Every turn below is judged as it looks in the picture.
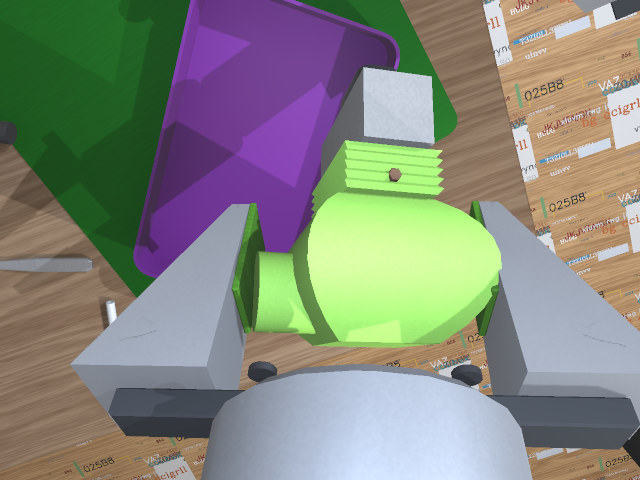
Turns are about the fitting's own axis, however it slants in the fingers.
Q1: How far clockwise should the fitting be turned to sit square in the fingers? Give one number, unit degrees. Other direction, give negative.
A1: -17
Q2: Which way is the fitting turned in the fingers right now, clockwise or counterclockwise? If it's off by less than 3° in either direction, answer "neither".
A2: clockwise
